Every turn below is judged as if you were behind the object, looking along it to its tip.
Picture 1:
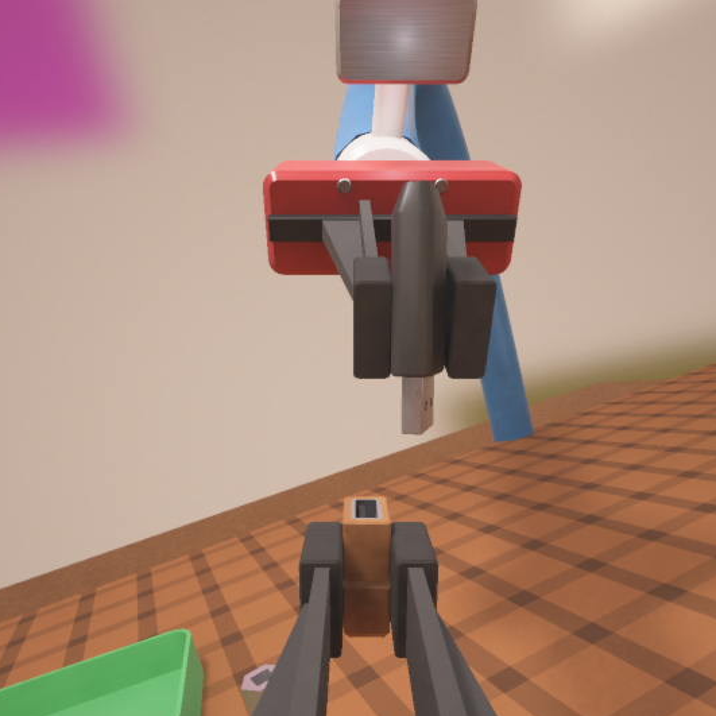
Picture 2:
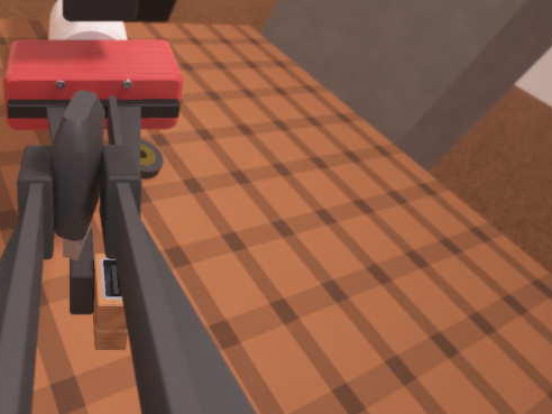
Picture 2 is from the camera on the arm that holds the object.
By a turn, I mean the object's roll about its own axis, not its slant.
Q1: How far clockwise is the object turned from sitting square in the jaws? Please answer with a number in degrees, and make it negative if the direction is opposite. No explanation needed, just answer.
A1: 19.0
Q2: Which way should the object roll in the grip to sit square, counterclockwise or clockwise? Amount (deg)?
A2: 19.0° counterclockwise
